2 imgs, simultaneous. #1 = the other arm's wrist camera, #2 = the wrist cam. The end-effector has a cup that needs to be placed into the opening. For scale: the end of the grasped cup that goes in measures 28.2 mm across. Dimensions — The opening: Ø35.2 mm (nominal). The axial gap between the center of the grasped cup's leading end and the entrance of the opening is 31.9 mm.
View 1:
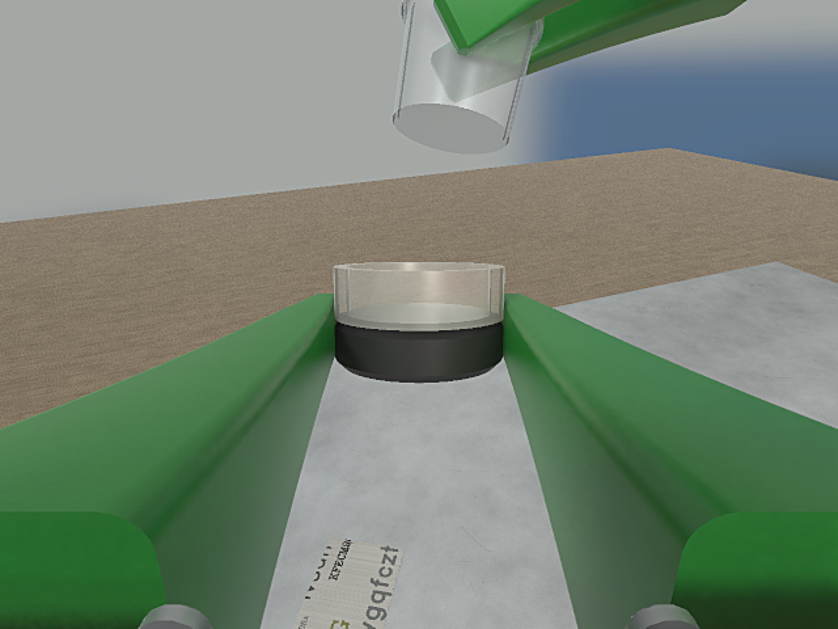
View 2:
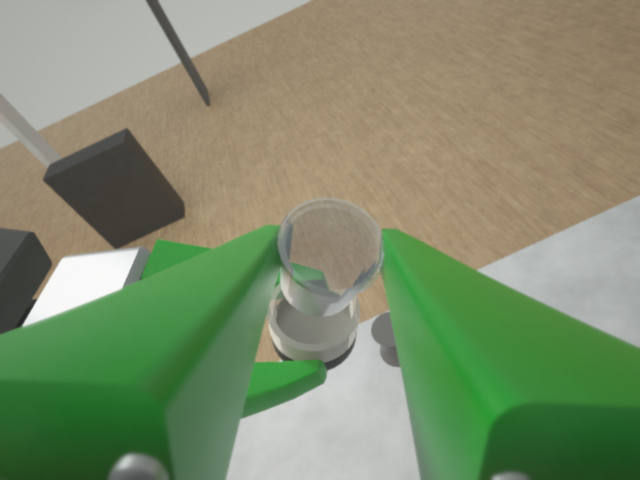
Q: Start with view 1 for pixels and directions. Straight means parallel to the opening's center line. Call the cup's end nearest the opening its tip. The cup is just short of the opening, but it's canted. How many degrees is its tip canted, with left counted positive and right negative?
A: +11°
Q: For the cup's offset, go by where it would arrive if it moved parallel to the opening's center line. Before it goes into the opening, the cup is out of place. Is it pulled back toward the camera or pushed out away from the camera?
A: Pushed out
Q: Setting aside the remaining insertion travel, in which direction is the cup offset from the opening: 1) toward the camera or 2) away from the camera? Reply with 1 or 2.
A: 2
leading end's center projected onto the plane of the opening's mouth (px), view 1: (449, 265)
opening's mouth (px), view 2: (313, 307)
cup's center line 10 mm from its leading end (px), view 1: (458, 90)
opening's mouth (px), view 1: (419, 265)
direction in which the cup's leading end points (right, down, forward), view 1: [-0.19, 0.98, -0.03]
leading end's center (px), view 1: (450, 131)
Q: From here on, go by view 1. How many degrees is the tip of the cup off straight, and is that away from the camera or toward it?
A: 11°, toward the camera
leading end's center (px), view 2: (318, 279)
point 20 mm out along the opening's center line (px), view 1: (419, 181)
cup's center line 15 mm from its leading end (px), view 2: (325, 261)
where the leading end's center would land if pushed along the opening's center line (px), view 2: (318, 323)
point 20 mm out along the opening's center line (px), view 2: (312, 281)
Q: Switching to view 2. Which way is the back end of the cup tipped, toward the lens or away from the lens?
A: Toward the lens
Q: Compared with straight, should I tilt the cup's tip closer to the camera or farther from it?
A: Closer to the camera.
